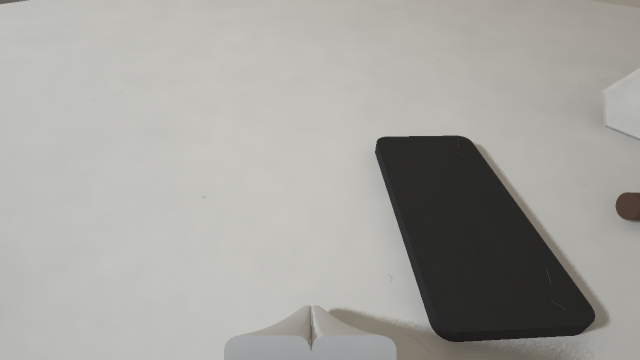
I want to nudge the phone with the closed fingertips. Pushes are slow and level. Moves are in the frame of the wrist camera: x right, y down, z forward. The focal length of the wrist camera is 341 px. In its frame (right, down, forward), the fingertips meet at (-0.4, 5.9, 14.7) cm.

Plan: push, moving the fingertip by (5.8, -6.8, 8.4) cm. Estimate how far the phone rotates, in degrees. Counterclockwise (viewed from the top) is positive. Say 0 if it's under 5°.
-14
